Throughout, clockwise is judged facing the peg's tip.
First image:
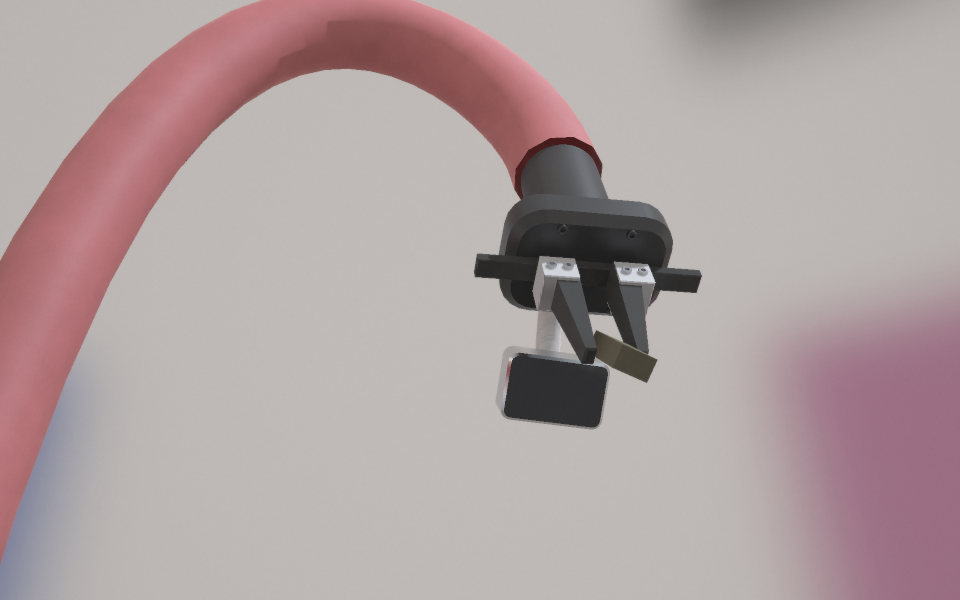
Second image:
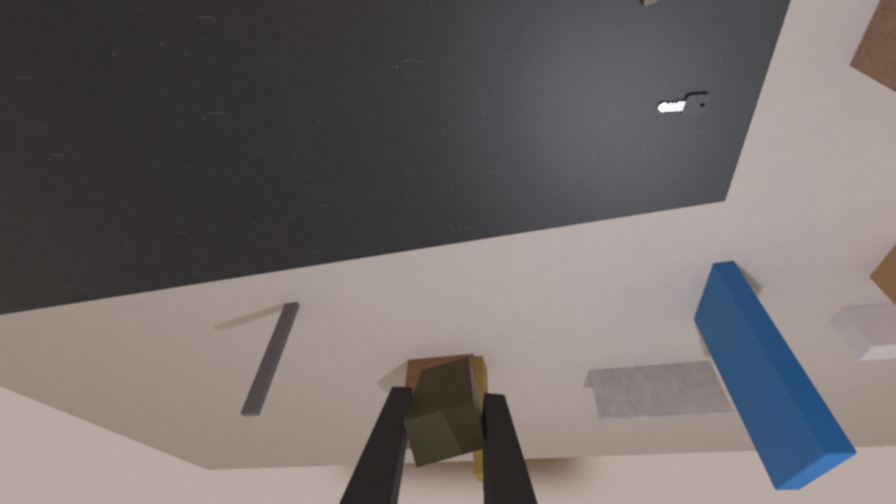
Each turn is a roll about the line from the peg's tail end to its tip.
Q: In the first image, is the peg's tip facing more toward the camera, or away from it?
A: toward
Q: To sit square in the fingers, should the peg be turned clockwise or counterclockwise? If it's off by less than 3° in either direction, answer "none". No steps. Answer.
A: counterclockwise
